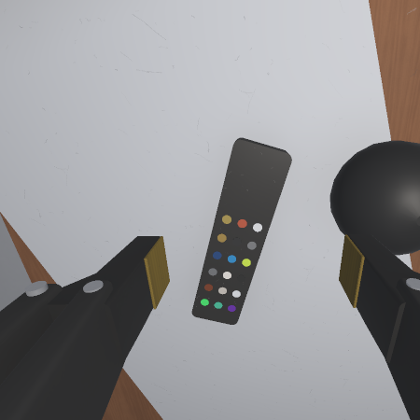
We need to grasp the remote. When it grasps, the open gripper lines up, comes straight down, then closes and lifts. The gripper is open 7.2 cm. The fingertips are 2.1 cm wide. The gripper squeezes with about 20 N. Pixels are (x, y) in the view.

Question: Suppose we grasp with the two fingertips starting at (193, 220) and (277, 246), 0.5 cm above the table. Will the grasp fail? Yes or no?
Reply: No
